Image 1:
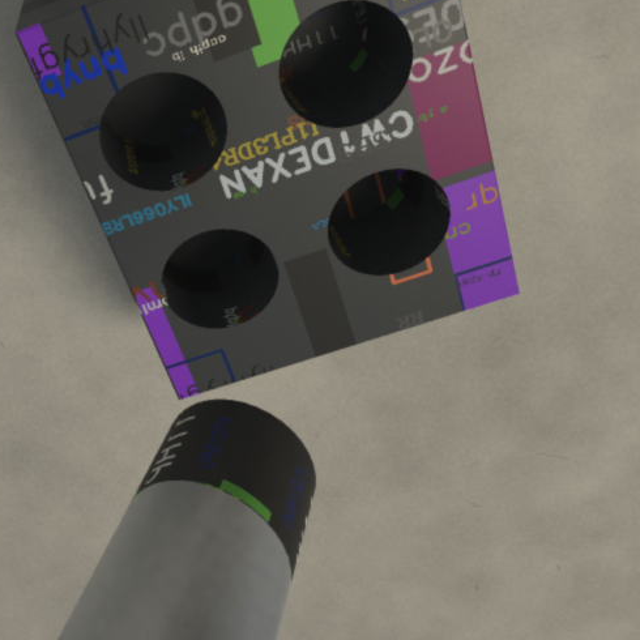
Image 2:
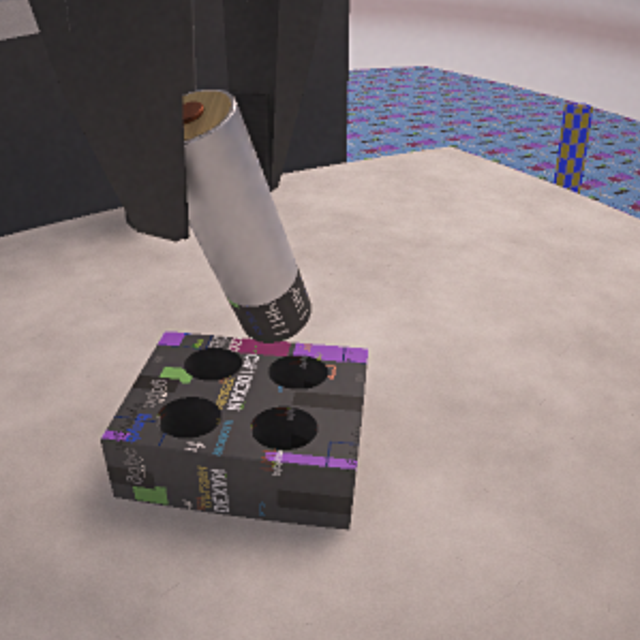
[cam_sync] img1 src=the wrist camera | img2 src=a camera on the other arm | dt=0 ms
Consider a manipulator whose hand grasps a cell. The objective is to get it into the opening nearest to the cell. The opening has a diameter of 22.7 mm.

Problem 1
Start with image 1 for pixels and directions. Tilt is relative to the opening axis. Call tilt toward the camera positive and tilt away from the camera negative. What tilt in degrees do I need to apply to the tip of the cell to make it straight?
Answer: +10.2°
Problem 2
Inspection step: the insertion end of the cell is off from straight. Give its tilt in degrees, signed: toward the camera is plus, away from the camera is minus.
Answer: -10.2°
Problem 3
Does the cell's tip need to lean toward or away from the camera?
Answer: It needs to lean toward the camera.
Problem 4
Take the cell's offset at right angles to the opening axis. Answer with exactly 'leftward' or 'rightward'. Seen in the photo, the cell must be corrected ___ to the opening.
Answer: rightward
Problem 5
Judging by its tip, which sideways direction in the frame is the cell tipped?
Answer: Right
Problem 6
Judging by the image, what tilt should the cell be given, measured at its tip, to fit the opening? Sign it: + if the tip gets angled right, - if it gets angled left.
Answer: -23.5°
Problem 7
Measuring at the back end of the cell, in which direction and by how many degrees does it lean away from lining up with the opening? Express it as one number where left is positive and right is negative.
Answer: +23.5°
